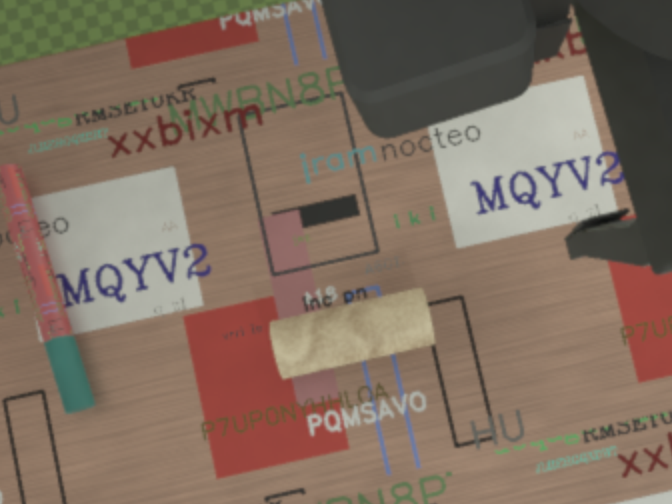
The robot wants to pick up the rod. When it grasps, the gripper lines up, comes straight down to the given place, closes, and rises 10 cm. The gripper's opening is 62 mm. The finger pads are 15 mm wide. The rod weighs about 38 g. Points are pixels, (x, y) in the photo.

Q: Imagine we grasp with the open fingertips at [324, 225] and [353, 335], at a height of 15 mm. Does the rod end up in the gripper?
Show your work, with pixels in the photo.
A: Way in: a finger hits the rod at [366, 328].
Answer: No
